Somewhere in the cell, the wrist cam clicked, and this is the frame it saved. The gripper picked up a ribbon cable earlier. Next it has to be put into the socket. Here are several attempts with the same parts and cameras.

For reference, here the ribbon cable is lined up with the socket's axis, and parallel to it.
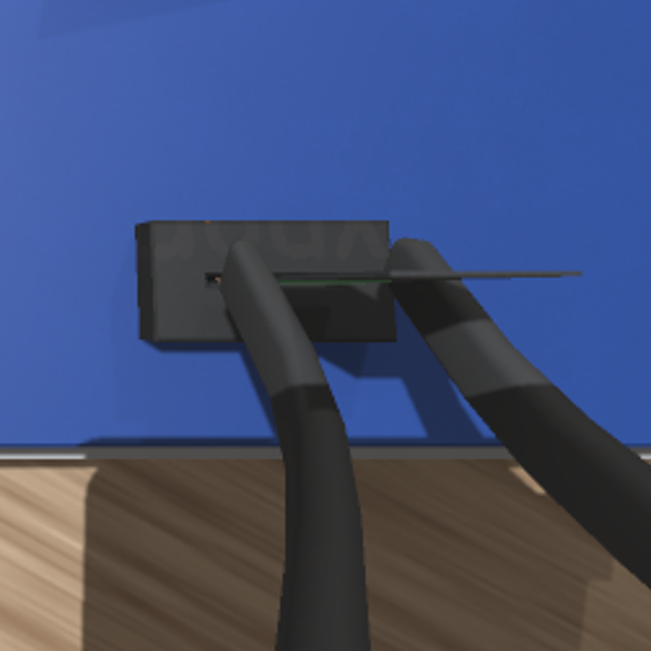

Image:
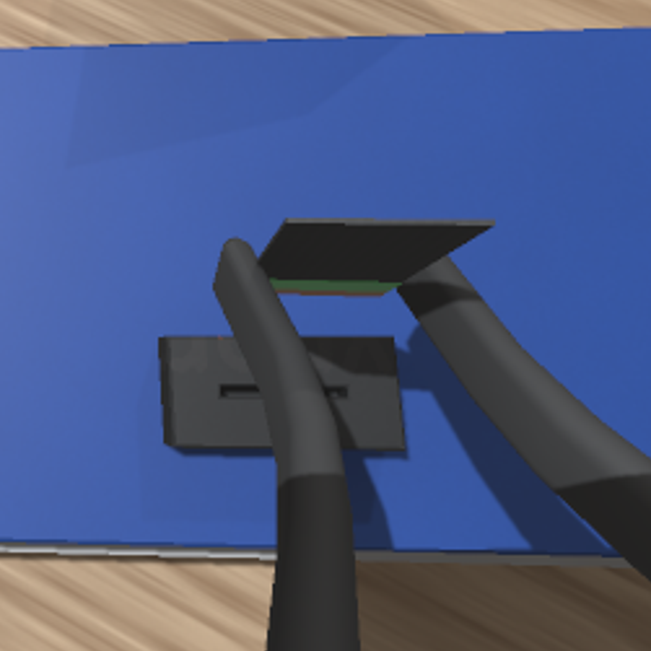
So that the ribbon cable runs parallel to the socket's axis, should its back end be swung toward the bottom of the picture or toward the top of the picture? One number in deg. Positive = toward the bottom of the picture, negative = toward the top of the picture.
5
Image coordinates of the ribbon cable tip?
(307, 291)

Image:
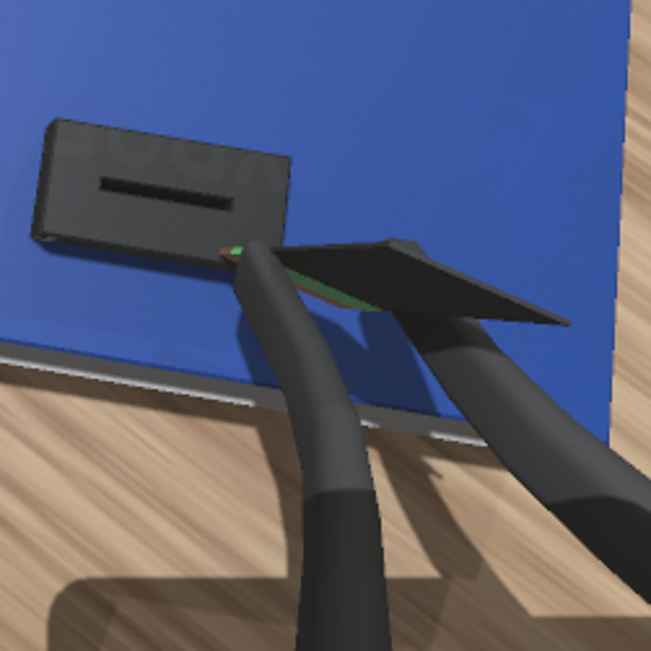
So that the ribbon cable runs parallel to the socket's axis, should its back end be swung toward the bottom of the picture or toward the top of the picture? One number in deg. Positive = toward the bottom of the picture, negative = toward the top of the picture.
-2
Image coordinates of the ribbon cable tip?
(279, 278)

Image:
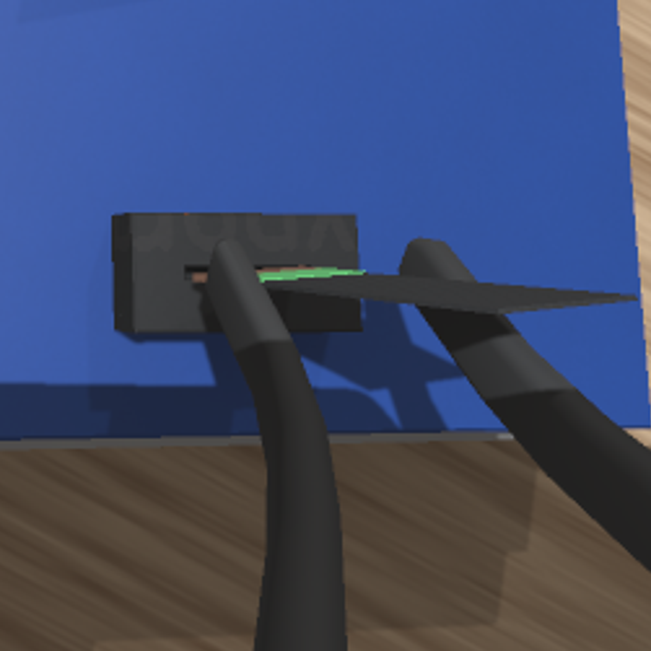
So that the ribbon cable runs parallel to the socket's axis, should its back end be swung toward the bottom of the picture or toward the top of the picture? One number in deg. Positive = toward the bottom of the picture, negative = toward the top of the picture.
-3
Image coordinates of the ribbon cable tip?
(248, 273)

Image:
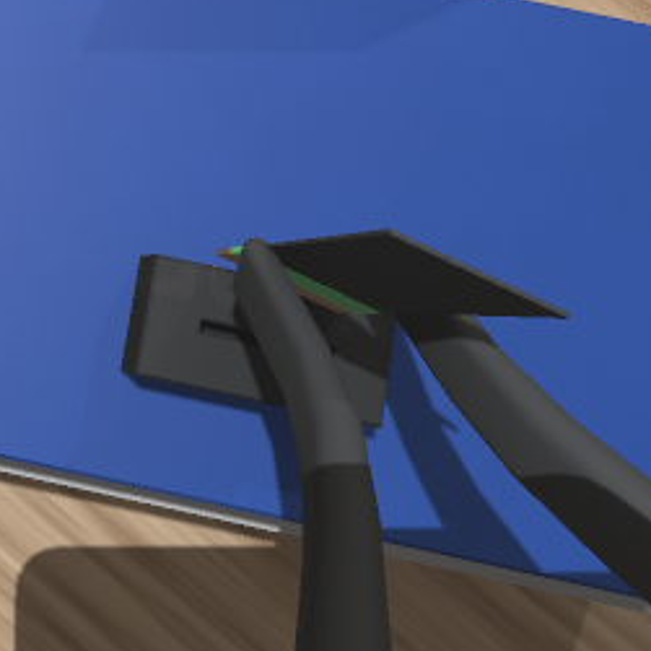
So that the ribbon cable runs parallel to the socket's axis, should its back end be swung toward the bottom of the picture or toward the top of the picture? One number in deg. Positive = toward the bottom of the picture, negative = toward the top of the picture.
0
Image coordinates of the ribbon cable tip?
(277, 280)

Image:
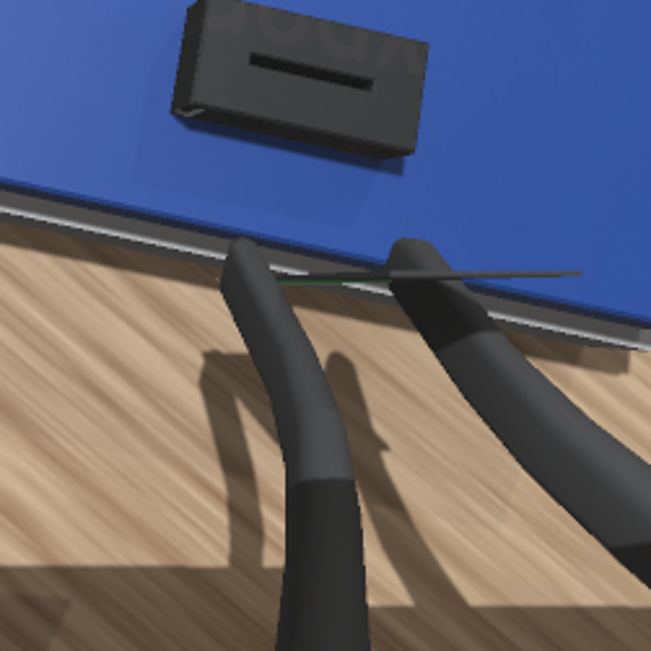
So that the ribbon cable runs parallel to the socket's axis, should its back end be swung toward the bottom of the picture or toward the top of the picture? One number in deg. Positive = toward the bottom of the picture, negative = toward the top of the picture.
1
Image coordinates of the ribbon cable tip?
(282, 280)

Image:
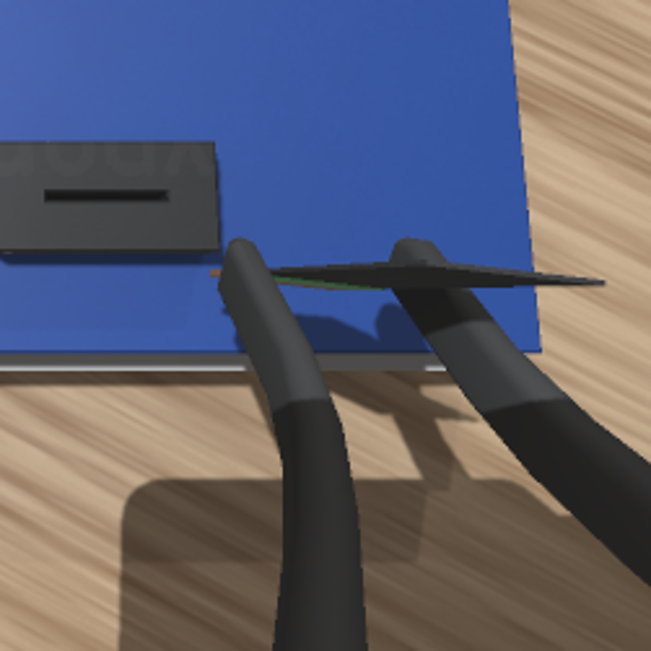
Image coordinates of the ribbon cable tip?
(272, 280)

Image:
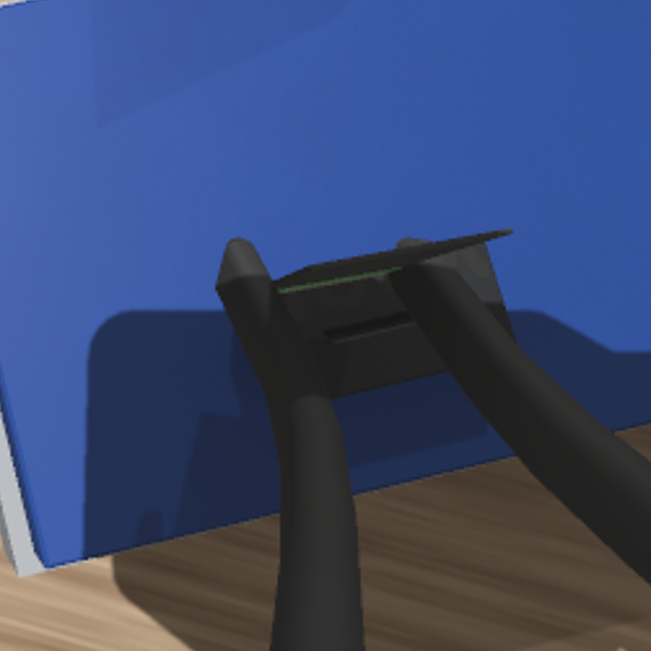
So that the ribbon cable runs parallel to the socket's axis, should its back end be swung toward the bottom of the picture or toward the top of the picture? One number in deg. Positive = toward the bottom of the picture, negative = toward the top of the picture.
4
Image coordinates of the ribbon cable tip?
(306, 285)
